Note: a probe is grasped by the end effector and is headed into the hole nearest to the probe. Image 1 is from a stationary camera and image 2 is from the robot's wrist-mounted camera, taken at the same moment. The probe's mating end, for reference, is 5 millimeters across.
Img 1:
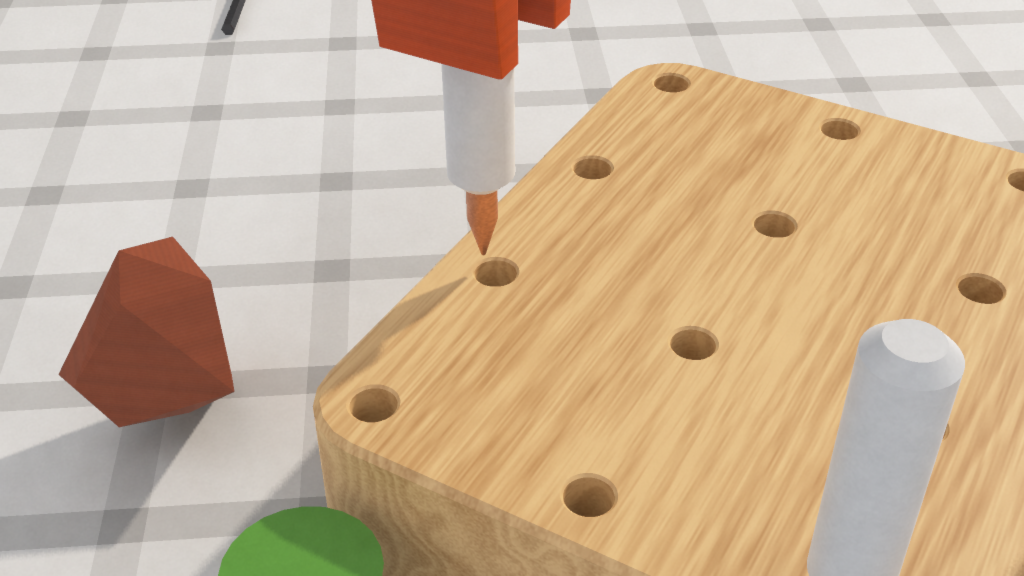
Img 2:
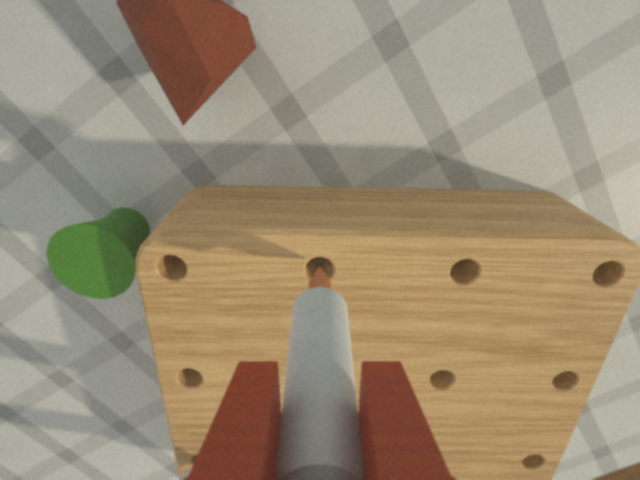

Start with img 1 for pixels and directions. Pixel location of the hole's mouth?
(495, 271)
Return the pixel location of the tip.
(483, 253)
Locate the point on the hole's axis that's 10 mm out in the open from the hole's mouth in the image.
(494, 222)
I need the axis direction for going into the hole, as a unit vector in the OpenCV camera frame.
[0.00, 0.77, 0.64]
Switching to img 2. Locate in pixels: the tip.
(319, 268)
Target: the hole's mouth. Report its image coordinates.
(319, 270)
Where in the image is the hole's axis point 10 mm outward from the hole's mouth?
(320, 293)
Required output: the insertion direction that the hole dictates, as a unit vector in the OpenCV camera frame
[-0.01, -0.44, 0.90]
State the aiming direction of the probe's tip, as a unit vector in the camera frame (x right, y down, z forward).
[0.00, -0.44, 0.90]
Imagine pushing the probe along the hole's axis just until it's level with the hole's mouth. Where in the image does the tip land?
(319, 262)
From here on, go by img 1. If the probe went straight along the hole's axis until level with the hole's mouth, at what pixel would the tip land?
(483, 267)
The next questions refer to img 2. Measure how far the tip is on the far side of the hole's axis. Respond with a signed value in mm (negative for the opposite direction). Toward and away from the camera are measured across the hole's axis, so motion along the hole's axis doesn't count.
-2.3
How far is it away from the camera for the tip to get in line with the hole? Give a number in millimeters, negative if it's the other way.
+2.3
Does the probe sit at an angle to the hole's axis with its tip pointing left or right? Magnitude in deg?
1° right
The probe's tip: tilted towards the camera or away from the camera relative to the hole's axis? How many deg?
0°
